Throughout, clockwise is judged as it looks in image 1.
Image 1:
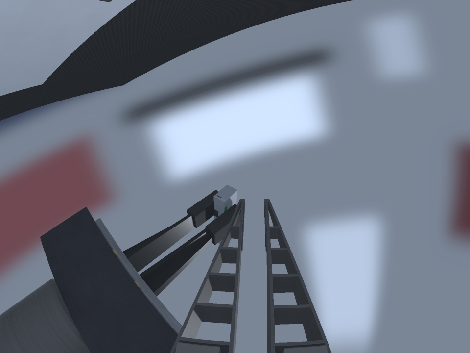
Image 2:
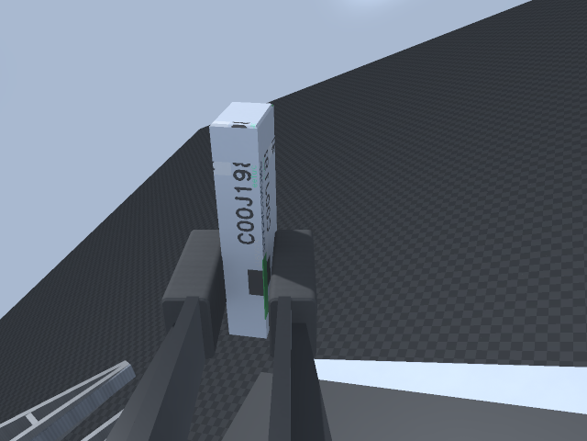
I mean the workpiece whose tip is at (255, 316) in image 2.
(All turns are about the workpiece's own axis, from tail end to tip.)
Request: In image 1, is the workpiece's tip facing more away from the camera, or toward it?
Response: Toward
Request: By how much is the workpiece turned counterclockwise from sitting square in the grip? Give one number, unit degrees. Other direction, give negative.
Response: 9
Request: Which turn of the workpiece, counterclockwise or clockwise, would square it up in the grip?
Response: Clockwise
